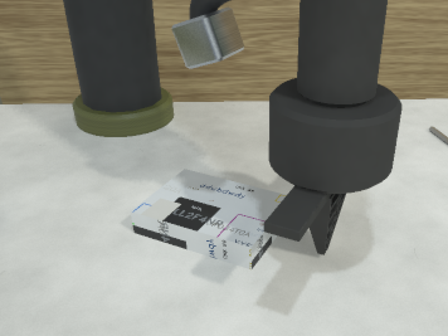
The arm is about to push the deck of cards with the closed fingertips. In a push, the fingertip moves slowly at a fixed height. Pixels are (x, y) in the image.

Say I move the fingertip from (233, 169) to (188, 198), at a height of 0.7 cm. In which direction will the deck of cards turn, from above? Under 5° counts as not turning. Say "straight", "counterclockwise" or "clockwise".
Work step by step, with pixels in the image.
In the image, it goes mostly left.
The center of mass is at (214, 214).
The push's line passes above the center of mass.
Pushing left, above the center of mass, turns it counterclockwise.
Answer: counterclockwise
